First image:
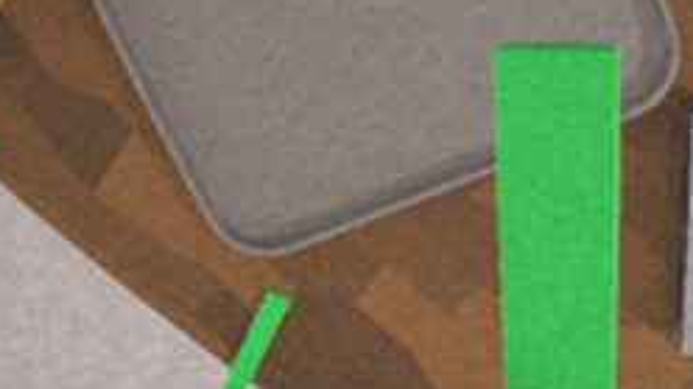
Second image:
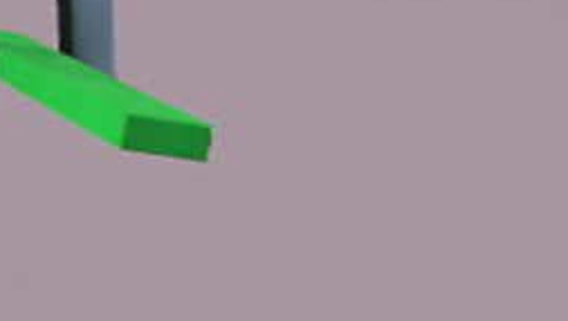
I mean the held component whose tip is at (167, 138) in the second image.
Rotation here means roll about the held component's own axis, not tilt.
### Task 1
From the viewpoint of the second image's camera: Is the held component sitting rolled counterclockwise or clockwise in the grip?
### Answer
Clockwise

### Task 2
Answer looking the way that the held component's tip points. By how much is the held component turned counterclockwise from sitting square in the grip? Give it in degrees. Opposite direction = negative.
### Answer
12.5

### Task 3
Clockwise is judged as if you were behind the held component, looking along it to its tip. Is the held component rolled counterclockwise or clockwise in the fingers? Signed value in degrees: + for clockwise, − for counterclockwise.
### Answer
-12.5

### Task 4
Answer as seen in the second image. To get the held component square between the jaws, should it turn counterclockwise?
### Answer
Yes
